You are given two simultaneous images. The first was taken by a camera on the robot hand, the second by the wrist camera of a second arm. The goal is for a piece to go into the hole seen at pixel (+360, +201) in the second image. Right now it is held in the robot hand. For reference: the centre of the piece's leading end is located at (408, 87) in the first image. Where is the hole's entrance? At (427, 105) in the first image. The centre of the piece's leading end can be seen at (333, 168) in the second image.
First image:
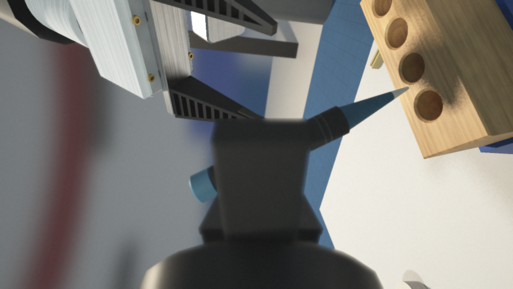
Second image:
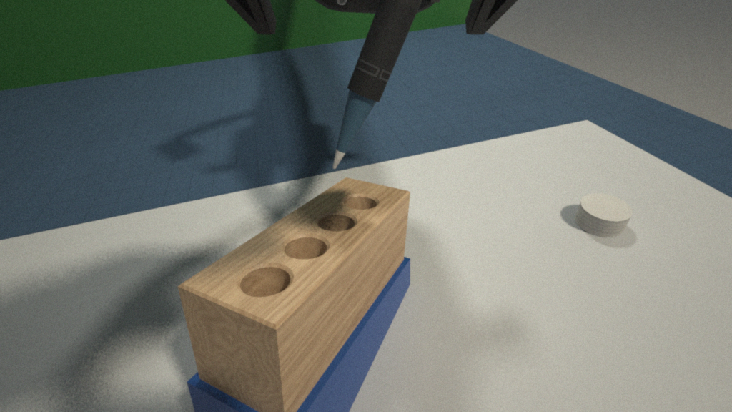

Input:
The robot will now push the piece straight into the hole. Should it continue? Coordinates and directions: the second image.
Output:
Not yet. Swing the piece's back end 20.8° left, pivoting on its leading end. Move the piece 0.0115 m right and 0.0013 m away from the camera. Then push it straight in.
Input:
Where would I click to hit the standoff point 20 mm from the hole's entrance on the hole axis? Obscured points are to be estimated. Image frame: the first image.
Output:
(391, 112)
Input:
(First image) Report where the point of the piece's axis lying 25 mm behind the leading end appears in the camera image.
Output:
(355, 112)
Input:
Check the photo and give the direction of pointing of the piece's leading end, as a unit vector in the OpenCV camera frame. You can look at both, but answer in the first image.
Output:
[0.90, -0.43, -0.03]
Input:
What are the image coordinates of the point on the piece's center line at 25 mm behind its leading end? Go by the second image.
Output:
(356, 111)
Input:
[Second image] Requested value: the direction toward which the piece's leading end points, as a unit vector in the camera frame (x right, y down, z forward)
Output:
[-0.39, 0.85, 0.36]
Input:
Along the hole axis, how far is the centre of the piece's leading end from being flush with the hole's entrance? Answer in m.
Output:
0.0156 m
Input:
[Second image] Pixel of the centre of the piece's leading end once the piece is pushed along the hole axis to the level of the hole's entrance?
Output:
(334, 202)
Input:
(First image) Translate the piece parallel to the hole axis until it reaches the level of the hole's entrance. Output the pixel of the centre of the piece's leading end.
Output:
(437, 83)
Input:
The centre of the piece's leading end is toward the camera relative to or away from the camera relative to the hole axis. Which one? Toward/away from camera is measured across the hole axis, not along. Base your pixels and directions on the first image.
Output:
Toward
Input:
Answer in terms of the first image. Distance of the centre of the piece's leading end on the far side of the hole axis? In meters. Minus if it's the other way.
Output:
-0.0066
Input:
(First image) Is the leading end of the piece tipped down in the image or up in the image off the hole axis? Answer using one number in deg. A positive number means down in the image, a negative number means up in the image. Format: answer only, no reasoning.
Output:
-16.7
